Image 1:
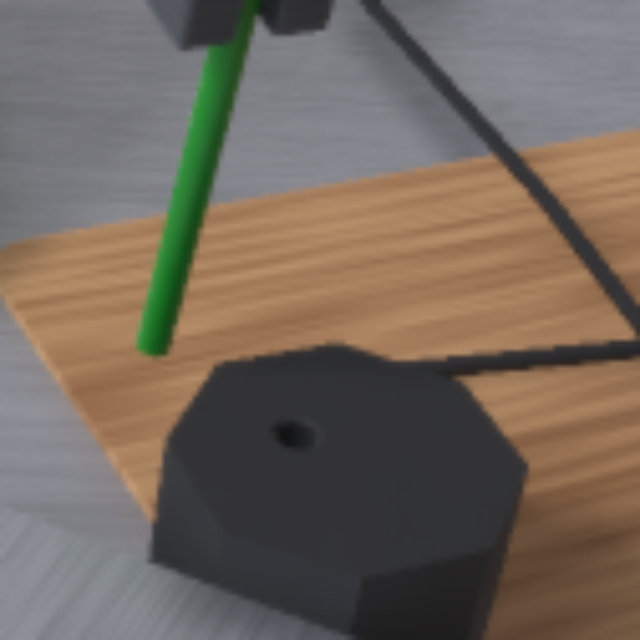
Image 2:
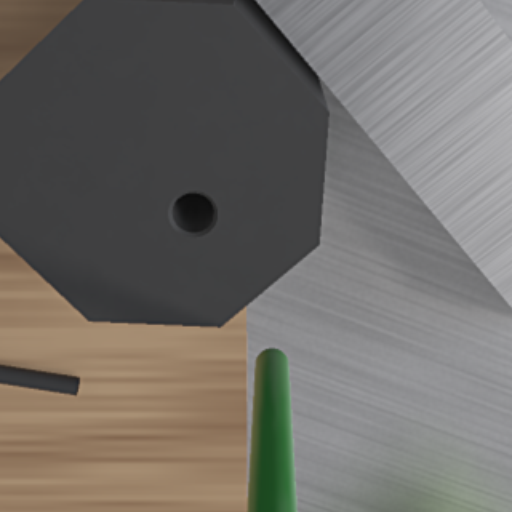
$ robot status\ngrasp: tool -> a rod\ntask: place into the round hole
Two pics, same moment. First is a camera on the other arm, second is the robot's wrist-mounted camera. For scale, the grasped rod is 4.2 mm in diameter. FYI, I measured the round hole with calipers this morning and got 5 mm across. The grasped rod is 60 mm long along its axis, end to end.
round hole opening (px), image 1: [297, 433]
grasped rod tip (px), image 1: [152, 347]
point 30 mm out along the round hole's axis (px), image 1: [335, 220]
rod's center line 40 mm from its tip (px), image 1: [217, 92]
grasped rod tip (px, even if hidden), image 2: [272, 363]
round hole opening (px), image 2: [193, 214]
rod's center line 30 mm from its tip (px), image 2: [272, 468]
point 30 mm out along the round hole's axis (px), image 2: [167, 322]
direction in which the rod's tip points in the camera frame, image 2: [0.00, -0.16, 0.99]
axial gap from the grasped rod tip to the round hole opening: 0.4 mm
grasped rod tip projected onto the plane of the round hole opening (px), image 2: [271, 361]
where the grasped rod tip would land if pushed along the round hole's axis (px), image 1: [152, 350]

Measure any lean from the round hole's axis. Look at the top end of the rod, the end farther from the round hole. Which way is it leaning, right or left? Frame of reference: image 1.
Right

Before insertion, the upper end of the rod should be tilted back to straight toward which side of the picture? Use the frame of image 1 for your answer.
Left

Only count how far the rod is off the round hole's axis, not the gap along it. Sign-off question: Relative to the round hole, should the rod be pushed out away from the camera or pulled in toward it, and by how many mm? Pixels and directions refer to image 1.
In toward the camera, 11.5 mm

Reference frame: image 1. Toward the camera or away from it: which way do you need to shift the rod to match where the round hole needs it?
Toward

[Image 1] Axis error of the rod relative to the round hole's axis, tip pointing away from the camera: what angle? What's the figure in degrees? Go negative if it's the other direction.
7

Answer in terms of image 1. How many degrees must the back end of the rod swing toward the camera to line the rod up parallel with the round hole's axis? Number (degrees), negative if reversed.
-7

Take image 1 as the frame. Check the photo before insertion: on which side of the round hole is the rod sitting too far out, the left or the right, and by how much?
The left, 18.4 mm

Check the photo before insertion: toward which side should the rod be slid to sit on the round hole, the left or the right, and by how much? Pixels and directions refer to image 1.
The right, 18.4 mm
